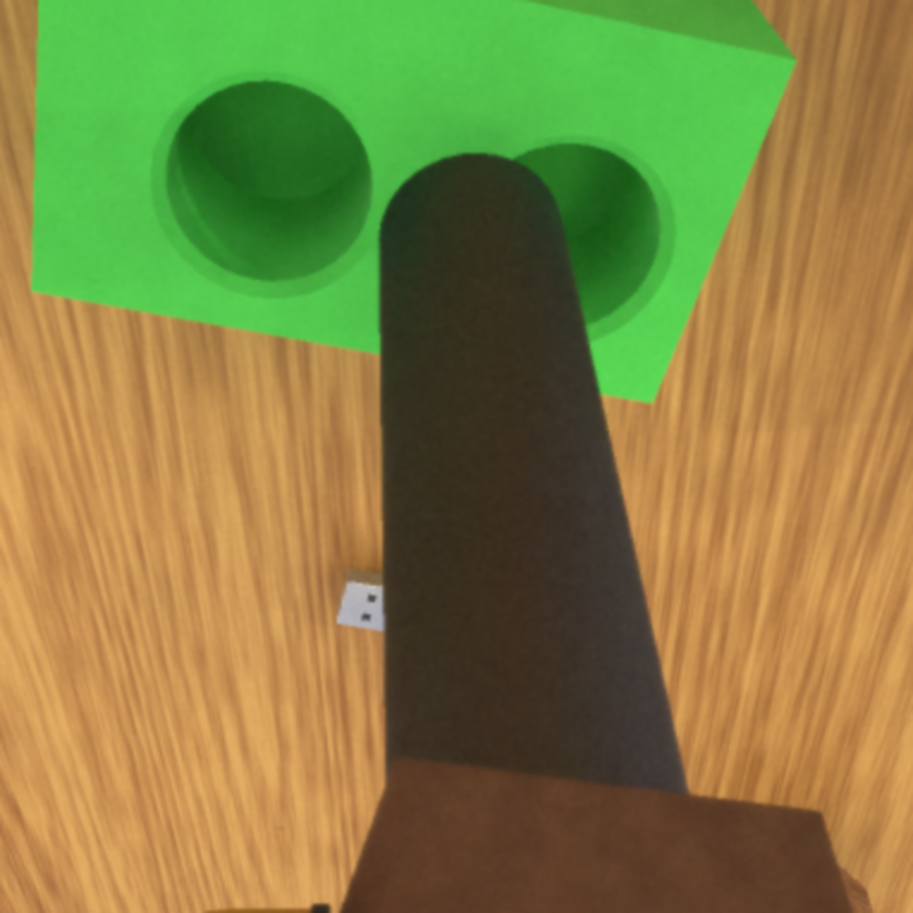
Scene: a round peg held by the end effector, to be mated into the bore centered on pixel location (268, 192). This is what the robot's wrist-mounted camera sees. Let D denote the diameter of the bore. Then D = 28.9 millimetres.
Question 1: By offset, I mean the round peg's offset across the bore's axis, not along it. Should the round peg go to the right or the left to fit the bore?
It should go to the left.
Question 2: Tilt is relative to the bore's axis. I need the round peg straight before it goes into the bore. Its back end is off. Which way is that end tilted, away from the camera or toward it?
Away from the camera.
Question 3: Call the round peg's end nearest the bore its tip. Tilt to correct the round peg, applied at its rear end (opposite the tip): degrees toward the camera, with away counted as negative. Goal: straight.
4°
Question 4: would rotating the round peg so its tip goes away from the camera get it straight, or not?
yes
